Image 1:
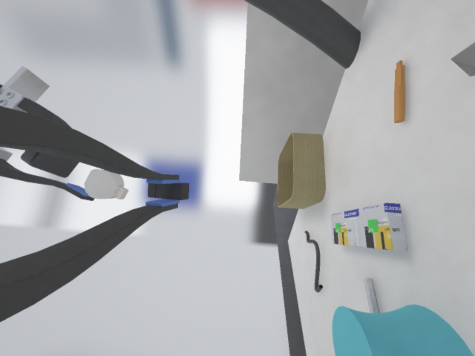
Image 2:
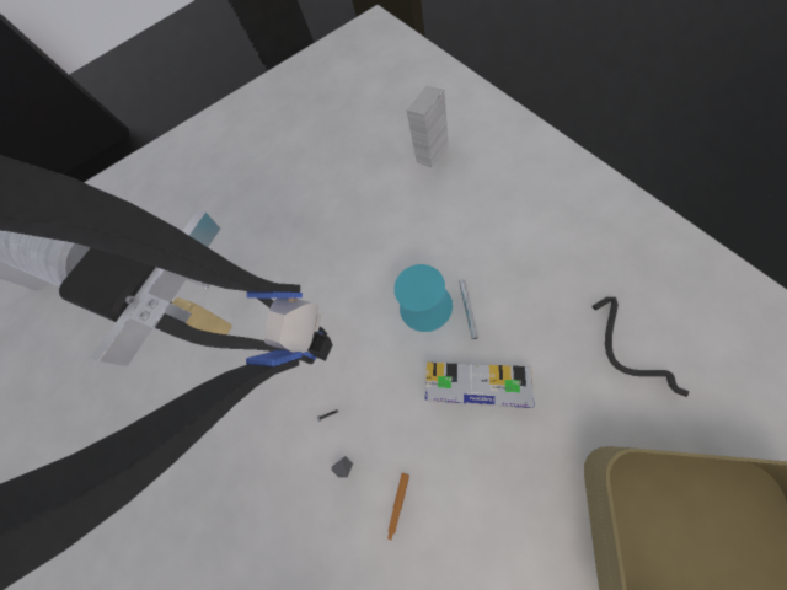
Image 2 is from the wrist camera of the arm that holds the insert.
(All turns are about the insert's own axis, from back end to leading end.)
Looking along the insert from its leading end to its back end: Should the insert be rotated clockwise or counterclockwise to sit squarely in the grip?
Clockwise

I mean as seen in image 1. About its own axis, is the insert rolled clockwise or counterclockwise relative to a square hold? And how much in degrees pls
12° counterclockwise

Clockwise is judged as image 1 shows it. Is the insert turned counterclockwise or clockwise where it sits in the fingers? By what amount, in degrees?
12° counterclockwise
